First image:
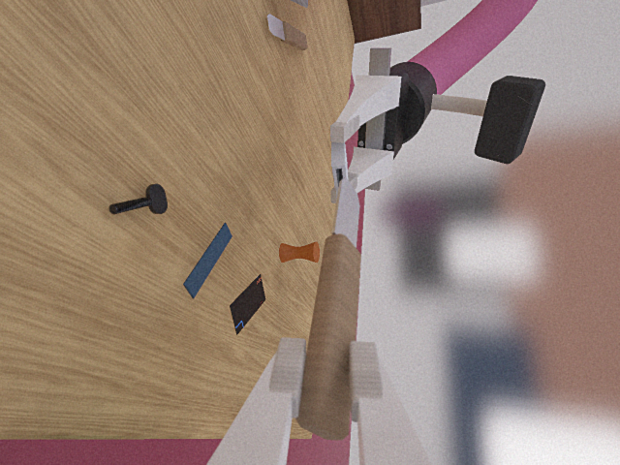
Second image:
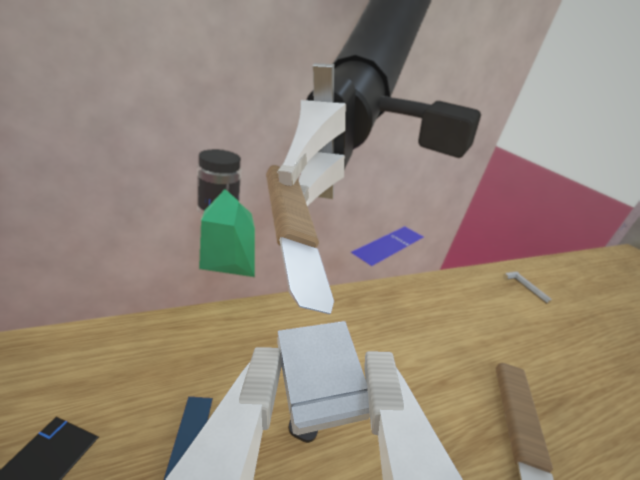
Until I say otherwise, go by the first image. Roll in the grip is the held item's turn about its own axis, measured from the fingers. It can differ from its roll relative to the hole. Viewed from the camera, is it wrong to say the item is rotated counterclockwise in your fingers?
No
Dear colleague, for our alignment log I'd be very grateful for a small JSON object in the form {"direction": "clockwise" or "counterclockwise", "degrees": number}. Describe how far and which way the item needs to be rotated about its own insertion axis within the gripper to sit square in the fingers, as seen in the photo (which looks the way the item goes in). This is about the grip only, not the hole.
{"direction": "clockwise", "degrees": 32}
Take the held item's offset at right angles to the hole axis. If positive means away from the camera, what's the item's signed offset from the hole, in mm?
-3 mm
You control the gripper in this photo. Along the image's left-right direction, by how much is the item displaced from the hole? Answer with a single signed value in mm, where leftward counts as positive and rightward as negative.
-6 mm
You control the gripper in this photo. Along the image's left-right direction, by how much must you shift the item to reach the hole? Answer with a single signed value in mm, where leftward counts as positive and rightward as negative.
+6 mm
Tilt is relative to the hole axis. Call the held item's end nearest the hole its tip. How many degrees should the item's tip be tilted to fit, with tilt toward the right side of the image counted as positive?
-7°
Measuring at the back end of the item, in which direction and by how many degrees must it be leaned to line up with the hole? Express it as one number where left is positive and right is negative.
-7°
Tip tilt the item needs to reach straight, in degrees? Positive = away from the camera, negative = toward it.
-3°
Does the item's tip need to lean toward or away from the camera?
It needs to lean toward the camera.
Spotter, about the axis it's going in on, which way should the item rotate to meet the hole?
Clockwise
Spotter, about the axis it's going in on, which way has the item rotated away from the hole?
Counterclockwise
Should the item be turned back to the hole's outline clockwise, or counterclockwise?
clockwise
